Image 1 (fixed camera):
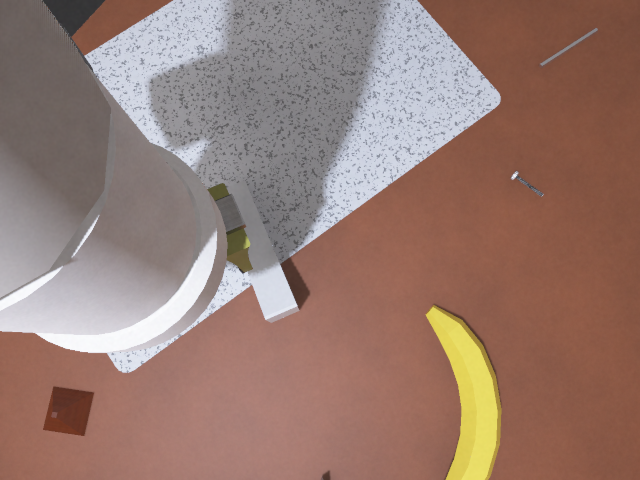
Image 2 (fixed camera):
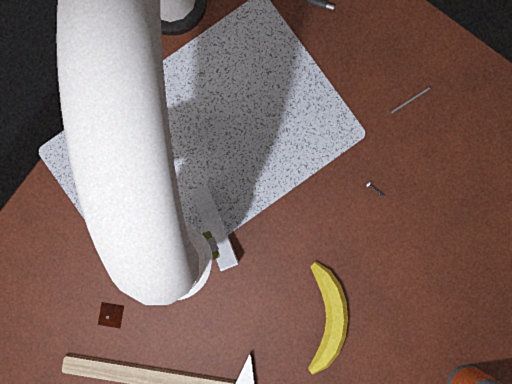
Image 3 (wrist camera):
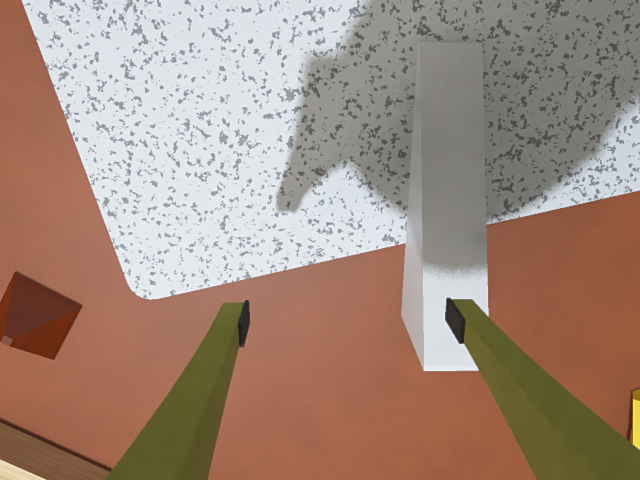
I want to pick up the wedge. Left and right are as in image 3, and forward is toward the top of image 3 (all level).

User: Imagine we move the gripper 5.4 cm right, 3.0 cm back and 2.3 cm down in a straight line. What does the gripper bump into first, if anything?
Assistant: Nothing
